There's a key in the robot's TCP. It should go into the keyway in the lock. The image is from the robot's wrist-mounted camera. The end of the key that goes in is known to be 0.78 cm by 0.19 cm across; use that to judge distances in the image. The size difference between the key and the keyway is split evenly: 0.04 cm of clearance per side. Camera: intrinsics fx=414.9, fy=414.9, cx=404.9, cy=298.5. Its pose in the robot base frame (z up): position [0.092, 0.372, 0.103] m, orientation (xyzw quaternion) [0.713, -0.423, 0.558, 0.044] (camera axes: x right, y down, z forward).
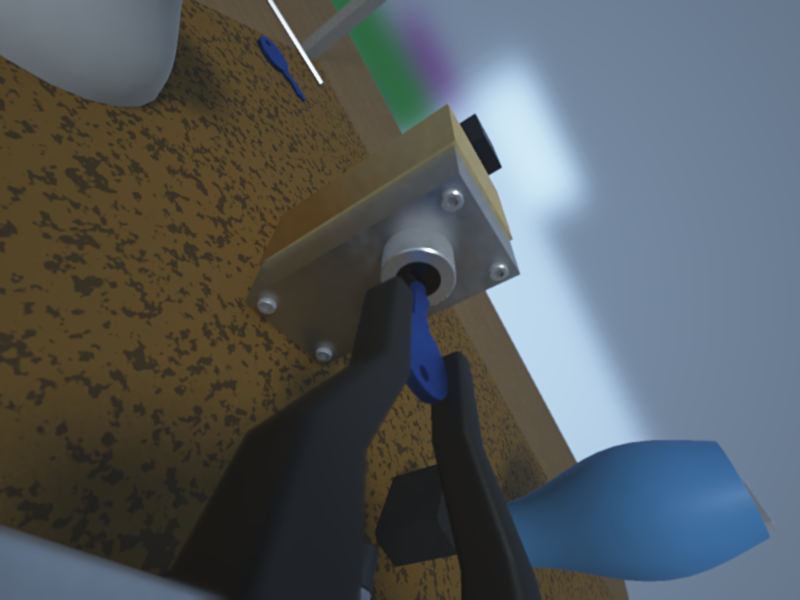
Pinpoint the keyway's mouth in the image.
(418, 280)
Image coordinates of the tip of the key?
(420, 286)
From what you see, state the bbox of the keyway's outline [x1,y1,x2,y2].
[406, 268, 429, 291]
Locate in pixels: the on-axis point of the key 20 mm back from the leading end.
(419, 328)
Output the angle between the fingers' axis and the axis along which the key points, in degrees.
7
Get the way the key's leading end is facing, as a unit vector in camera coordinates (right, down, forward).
[0.04, -0.56, 0.83]
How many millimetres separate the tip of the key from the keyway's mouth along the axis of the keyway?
2.9 mm
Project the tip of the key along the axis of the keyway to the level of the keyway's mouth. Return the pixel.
(420, 280)
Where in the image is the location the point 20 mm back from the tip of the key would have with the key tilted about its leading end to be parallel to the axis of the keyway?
(421, 335)
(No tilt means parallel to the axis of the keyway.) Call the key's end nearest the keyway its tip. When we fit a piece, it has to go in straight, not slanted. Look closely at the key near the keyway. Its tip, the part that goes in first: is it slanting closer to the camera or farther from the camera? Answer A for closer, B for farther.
B
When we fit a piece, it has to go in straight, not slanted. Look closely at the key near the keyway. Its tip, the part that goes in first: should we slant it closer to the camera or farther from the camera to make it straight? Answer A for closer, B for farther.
A
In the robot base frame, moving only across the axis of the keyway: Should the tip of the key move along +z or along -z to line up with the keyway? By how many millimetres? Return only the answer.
0.6 mm -z
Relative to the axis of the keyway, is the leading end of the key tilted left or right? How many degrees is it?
1° right
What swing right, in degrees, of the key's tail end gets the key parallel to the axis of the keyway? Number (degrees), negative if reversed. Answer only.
+1
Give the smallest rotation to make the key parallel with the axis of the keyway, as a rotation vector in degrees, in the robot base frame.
[0, -3, 6]
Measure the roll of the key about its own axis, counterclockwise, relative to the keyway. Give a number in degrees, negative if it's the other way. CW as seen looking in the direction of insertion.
-1
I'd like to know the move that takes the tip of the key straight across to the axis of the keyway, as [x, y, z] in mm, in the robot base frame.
[0.0, 0.4, -0.6]
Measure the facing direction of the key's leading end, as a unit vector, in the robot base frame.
[0.99, -0.11, -0.05]
